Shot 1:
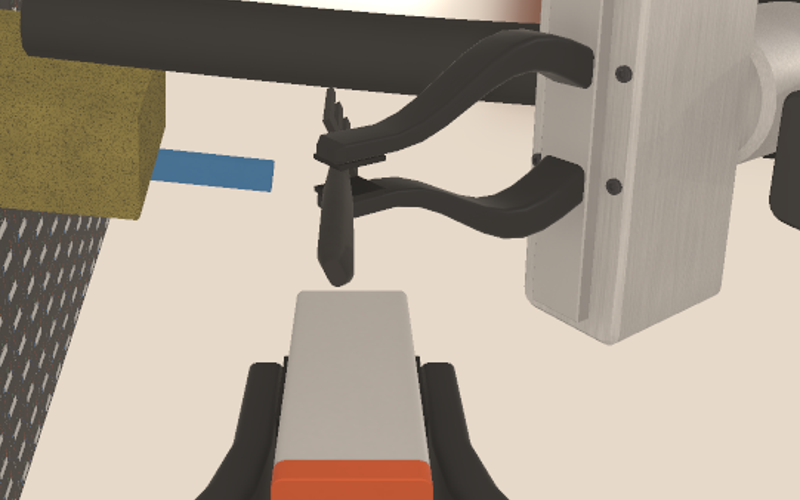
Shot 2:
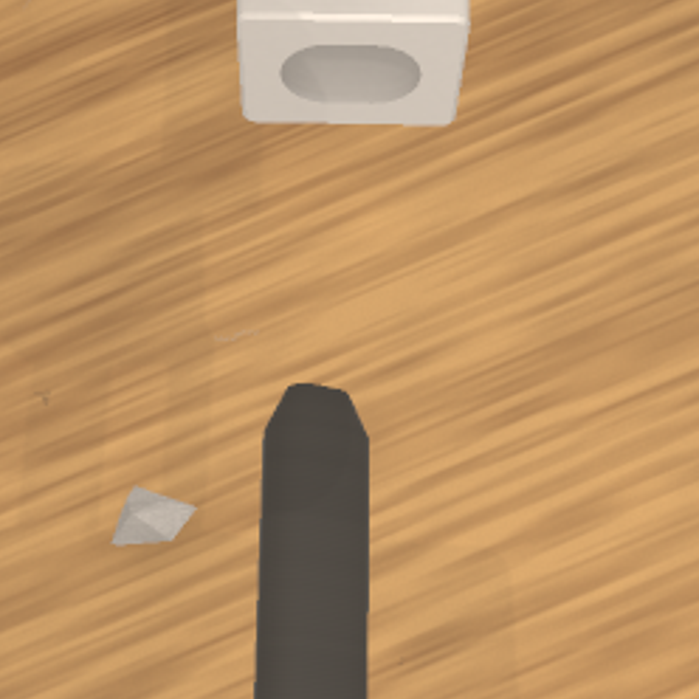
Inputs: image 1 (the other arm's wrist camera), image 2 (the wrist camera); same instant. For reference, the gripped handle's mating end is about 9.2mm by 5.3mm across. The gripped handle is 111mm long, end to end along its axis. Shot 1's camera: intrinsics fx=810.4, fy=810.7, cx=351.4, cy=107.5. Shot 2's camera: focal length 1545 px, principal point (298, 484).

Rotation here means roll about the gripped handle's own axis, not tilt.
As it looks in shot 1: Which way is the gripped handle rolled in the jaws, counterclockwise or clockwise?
Counterclockwise
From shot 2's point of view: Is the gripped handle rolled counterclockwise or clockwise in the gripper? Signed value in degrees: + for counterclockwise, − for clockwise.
-25
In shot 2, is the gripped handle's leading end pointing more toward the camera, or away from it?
Away
